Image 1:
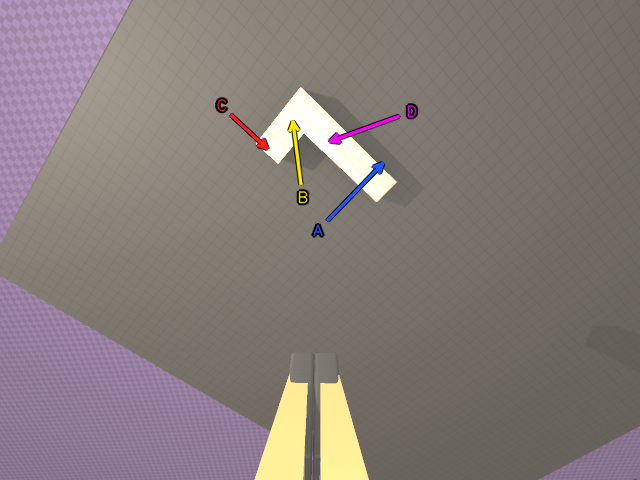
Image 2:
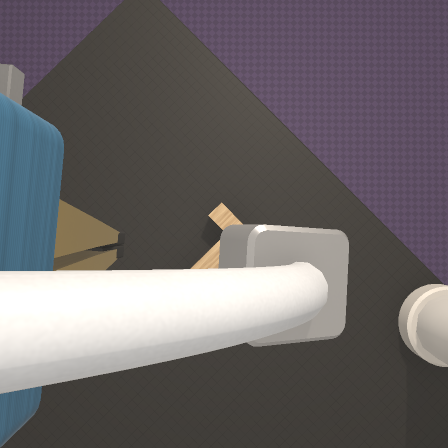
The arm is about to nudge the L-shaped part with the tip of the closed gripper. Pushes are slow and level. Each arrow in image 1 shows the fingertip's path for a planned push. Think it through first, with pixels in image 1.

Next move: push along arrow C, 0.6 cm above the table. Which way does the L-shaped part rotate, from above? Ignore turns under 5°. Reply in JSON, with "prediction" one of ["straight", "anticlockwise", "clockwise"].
Center of mass: (326, 144)
Path: (231, 115) to (266, 148)
Looking along the push, its line passes 3.4 cm right of the center of mass.
Pushing on the right turns it counterclockwise.
Answer: {"prediction": "anticlockwise"}
